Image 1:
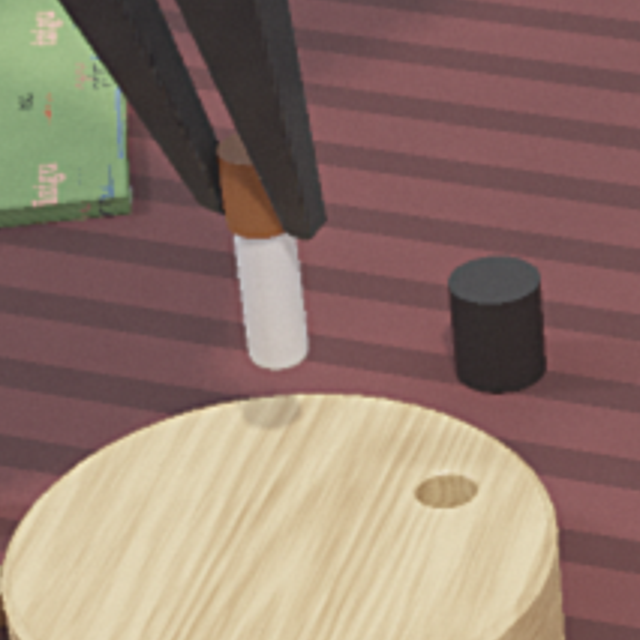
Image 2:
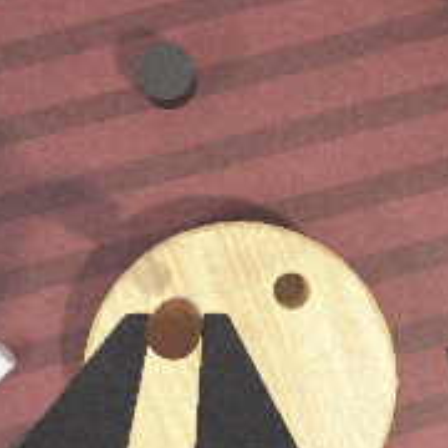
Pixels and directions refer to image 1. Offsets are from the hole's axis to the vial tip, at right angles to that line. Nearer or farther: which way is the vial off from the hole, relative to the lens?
Farther
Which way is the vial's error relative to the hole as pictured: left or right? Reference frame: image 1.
Left
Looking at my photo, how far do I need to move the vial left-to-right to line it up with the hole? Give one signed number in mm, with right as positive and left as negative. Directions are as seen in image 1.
+24.2 mm
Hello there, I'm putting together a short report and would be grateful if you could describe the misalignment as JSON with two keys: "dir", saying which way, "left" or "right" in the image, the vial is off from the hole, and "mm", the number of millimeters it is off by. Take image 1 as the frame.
{"dir": "left", "mm": 24.2}
